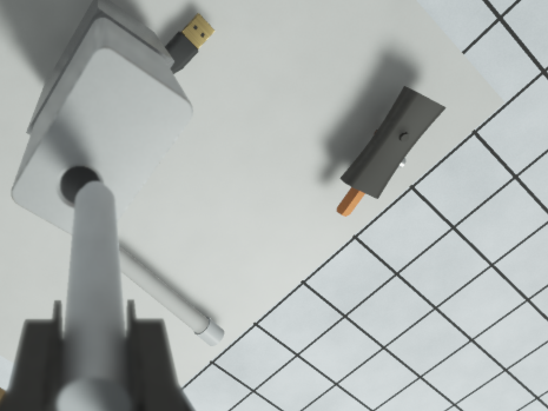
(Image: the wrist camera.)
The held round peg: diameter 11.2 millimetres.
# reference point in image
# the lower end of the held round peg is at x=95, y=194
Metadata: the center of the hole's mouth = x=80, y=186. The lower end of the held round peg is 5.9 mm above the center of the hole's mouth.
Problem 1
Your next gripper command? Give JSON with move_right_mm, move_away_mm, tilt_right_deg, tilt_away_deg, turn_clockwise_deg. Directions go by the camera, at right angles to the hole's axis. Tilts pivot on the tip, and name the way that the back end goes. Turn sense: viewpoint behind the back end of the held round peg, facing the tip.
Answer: {"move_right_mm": -4.5, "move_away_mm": 0.3, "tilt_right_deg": 0, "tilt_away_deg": 0, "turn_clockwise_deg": 0}
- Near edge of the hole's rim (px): x=80, y=166
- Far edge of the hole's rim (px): x=79, y=205
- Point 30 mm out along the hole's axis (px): x=77, y=230
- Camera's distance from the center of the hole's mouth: 17.1 cm
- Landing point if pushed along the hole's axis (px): x=95, y=186
